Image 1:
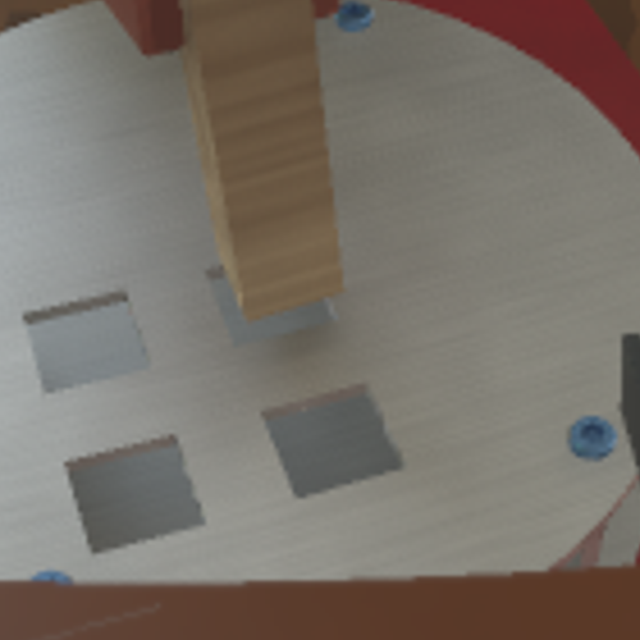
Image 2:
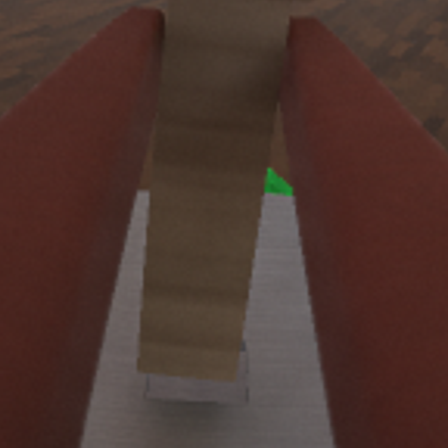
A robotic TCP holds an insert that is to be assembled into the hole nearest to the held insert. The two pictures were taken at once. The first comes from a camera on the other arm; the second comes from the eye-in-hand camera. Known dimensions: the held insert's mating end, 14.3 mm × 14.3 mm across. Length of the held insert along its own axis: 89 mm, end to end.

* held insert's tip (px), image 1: (280, 271)
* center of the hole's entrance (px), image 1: (270, 294)
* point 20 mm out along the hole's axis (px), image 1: (264, 196)
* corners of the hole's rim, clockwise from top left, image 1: (204, 269), (304, 244), (338, 319), (234, 346)
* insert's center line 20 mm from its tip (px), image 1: (264, 173)
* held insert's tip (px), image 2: (188, 347)
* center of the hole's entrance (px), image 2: (197, 368)
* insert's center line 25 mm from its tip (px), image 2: (202, 221)
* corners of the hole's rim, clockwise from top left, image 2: (152, 335), (246, 340), (248, 403), (144, 397)
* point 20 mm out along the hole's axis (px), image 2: (199, 273)
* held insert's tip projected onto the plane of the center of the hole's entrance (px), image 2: (187, 367)
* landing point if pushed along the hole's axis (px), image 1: (281, 292)
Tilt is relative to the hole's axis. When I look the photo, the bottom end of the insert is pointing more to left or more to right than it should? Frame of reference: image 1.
right
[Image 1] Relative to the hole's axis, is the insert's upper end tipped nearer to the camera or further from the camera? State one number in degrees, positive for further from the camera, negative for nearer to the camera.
-1
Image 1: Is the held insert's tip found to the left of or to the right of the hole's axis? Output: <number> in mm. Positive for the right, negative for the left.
1.6
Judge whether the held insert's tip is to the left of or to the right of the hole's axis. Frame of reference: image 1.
right
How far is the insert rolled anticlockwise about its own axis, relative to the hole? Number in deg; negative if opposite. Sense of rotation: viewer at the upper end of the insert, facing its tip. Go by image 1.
0
